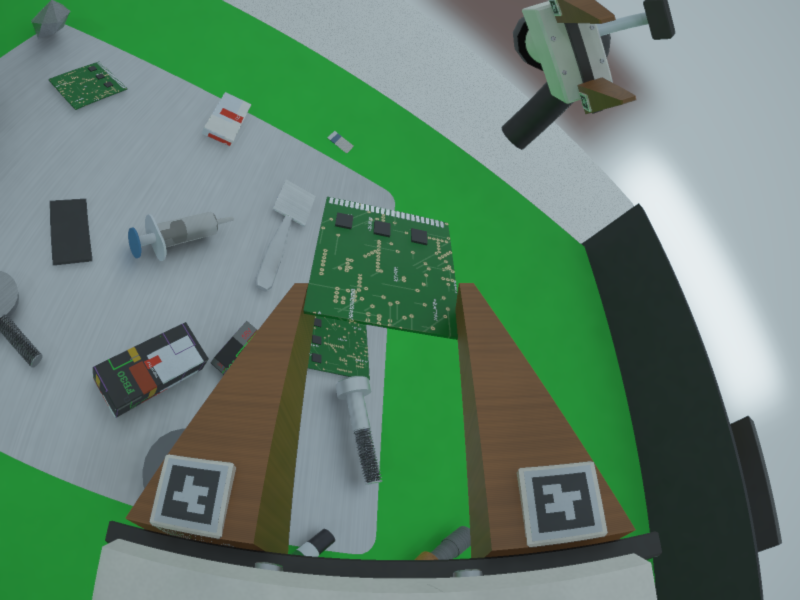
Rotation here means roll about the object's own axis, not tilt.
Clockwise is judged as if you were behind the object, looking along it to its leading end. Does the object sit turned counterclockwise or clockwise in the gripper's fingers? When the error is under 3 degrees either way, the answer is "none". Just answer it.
Clockwise
